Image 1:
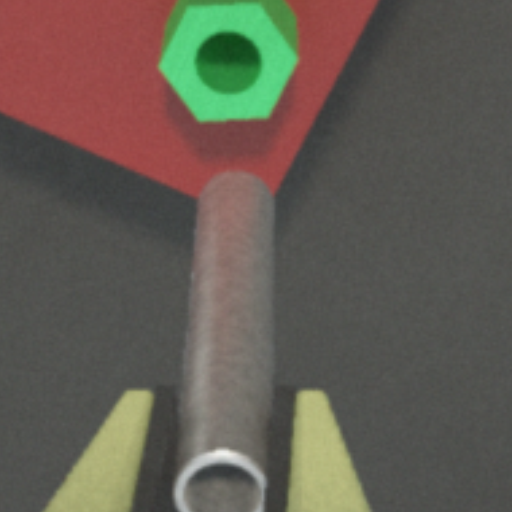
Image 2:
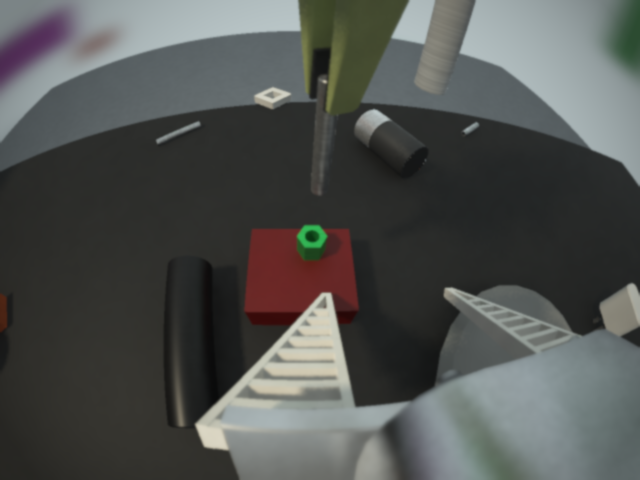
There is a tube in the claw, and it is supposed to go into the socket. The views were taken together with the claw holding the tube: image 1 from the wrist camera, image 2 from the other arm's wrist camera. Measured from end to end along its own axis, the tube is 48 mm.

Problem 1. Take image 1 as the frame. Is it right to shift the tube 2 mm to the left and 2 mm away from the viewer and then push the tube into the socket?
No. That move goes the wrong way. Shift the tube 2 mm to the left and 2 mm toward the viewer. Then slide it straight in.
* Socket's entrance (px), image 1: (228, 63)
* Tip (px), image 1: (236, 205)
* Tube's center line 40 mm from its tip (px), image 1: (225, 434)
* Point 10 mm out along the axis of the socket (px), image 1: (226, 97)
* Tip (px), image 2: (319, 189)
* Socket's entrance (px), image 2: (312, 236)
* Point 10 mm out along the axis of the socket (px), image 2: (313, 224)
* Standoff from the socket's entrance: 31 mm
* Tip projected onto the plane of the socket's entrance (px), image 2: (315, 232)
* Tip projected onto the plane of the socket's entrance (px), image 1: (241, 84)
